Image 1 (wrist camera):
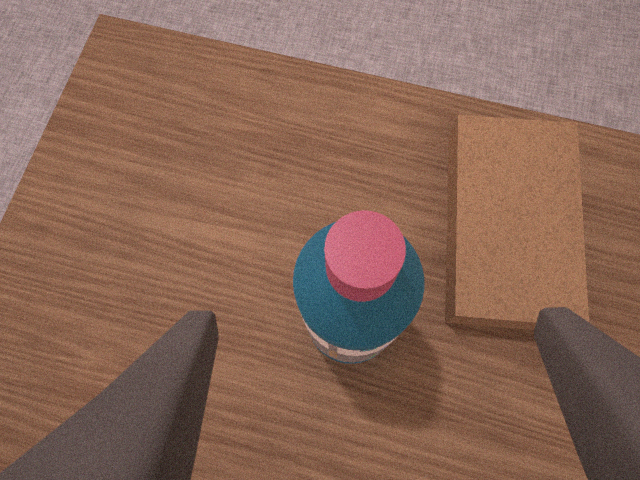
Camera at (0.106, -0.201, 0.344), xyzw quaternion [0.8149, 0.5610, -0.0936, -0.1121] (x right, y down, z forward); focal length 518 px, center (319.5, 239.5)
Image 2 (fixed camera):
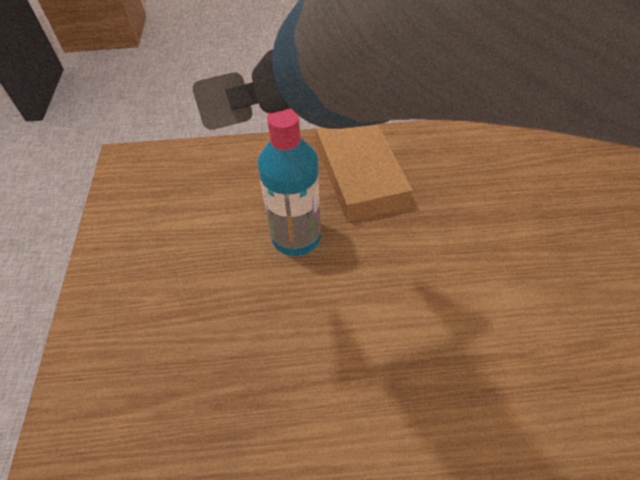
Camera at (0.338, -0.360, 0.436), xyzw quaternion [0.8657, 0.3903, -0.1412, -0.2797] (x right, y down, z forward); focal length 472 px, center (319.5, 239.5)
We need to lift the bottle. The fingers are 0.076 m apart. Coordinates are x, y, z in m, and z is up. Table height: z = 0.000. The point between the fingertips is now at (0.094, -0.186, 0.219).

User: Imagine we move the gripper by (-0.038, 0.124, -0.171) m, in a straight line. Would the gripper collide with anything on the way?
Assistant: Yes

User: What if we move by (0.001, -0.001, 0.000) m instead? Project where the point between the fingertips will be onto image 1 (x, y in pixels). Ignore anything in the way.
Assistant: (371, 327)

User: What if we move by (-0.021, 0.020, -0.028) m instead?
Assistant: (403, 246)

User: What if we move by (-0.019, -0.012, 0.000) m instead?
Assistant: (299, 266)

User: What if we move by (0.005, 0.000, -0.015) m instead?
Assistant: (377, 347)
